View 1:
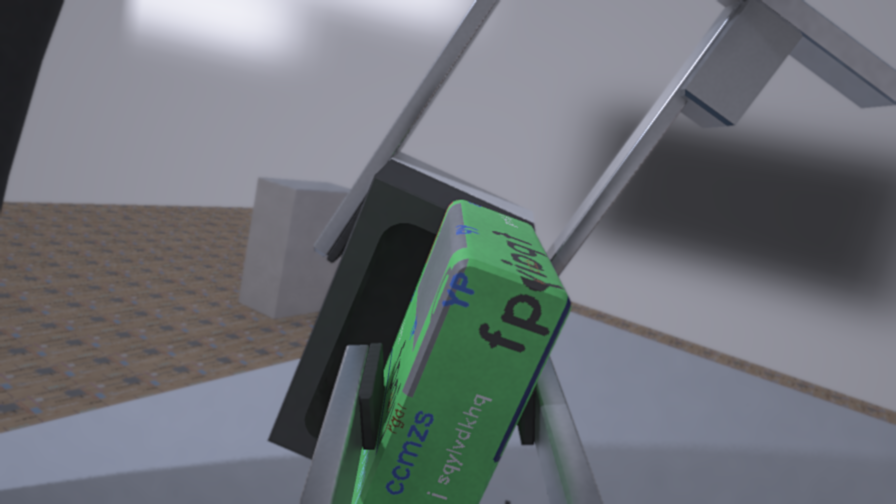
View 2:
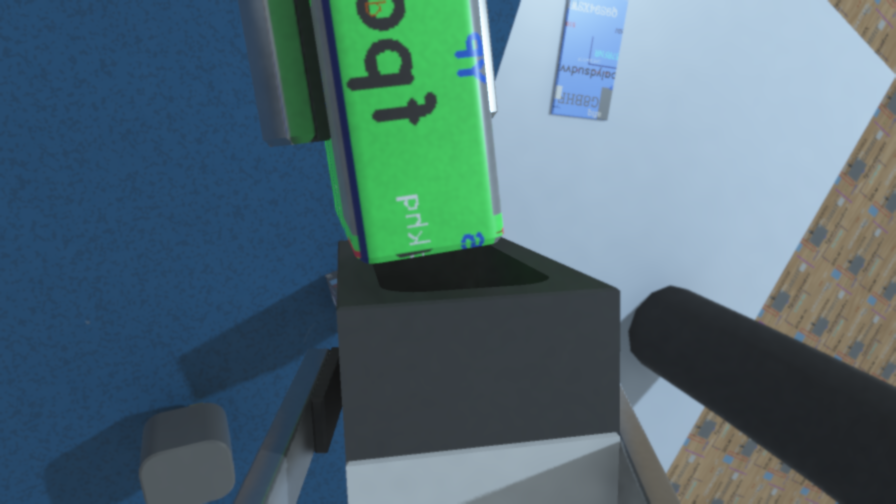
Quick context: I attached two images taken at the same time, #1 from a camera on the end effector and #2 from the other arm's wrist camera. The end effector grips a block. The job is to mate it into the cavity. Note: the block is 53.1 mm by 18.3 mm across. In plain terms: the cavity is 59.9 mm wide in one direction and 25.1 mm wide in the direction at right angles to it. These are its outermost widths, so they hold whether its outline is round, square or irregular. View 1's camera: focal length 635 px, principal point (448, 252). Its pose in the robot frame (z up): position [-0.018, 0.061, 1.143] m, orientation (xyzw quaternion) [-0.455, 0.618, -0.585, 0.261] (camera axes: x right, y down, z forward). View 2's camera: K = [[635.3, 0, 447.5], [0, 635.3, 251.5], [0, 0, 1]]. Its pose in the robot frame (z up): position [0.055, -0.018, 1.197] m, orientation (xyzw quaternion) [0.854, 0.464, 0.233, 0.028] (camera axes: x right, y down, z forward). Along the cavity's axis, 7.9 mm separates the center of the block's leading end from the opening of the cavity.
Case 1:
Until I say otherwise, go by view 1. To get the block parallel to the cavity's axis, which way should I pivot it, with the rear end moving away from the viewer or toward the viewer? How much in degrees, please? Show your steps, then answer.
If it were straight, the block would be seen about 26° from end-on
It's seen about 25° from end-on
Its rear end leans 26 - 25 = 1° toward the viewer, so its leading end points away from the viewer
Answer: 1° away
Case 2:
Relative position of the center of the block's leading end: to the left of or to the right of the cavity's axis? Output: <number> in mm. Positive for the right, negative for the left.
9.9
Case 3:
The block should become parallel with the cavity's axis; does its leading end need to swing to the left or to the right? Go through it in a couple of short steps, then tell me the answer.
Leading end at (447, 327)
30 mm back along its center line: (450, 405)
If it were straight, that would be at (430, 405)
The difference has a component of 18.9 px to the right
At about 6.17 px/mm, that's 18.9 / 6.17 = 3.1 mm
Its rear end leans asin(3.1 / 30) = 6° that way, so its leading end points to the left
Answer: Right
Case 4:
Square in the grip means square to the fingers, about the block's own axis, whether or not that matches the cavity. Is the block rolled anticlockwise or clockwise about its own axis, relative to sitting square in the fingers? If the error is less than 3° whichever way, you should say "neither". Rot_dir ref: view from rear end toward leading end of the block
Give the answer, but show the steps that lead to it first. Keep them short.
Across its leading end, its midline runs from (409, 314) to (484, 340)
Square in the fingers, that would run from (407, 328) to (487, 326)
So it's rolled about 22° clockwise
Answer: Clockwise
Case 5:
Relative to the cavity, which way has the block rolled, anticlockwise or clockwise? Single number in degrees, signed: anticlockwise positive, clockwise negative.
3
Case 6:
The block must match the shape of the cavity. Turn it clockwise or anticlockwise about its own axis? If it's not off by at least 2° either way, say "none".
Clockwise
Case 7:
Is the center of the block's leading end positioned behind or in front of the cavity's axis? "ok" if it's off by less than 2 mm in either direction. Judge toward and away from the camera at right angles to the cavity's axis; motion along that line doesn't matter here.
In front
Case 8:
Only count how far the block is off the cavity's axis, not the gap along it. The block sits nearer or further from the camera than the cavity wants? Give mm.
Nearer, 13.9 mm.
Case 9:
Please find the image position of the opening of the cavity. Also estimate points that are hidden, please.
(391, 352)
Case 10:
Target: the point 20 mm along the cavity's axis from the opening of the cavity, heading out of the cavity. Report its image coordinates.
(373, 399)
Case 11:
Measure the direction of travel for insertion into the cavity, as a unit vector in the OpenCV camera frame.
[0.09, -0.31, 0.95]
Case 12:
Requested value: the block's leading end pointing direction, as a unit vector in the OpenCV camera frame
[-0.01, -0.31, 0.95]
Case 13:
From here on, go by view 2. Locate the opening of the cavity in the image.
(440, 257)
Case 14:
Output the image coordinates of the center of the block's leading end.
(402, 224)
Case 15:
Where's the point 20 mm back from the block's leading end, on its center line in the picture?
(384, 94)
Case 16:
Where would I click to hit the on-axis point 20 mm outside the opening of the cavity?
(436, 147)
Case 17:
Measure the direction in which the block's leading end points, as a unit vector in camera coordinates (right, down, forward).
[0.12, 0.97, 0.20]
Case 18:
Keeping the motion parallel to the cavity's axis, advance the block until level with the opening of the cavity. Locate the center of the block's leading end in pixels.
(404, 274)
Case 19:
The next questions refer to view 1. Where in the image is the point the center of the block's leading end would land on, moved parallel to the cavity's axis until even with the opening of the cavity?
(451, 312)
